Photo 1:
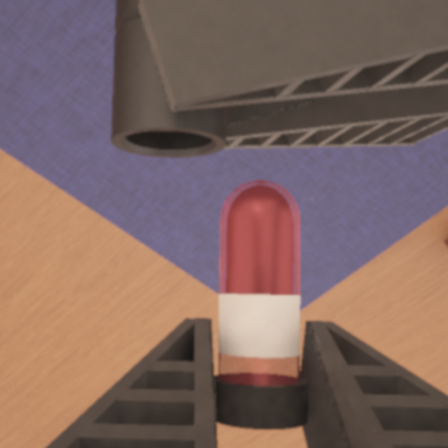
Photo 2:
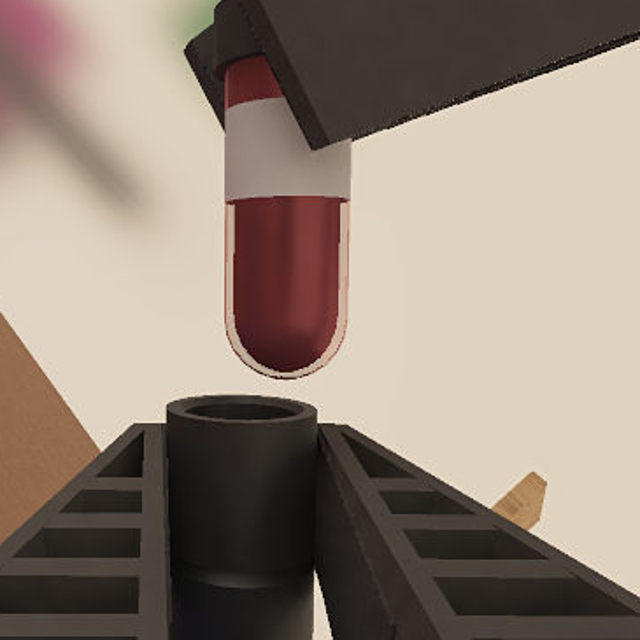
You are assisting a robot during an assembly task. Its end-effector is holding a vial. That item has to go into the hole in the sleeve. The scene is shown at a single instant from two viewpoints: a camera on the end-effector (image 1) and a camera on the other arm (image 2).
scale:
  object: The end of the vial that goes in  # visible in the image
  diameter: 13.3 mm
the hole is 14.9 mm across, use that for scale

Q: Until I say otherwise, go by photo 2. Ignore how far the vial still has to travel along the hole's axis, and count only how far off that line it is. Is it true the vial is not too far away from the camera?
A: Yes
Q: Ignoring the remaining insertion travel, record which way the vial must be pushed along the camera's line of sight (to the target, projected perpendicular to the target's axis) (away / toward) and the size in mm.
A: Away, 15.0 mm
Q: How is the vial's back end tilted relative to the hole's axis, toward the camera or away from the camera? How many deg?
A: 0.1 degrees toward
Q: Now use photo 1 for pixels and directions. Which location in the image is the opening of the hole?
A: [168, 144]
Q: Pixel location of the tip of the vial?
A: [260, 181]
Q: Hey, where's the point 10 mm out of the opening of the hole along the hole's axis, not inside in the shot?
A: [167, 201]
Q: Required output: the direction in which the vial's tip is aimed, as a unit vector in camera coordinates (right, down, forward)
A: [0.02, -1.00, 0.09]
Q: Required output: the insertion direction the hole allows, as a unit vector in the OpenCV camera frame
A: [0.02, -1.00, 0.10]
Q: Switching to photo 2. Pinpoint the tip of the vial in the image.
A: [284, 378]
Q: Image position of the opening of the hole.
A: [240, 407]
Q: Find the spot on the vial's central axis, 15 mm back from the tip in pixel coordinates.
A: [286, 242]
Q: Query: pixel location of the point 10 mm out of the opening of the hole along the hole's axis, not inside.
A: [241, 332]
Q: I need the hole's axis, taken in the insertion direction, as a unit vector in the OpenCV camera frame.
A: [0.00, 1.00, 0.07]
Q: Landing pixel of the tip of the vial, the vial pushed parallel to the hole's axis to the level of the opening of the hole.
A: [283, 433]
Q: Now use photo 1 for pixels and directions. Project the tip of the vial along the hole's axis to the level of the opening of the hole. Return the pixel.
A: [260, 145]
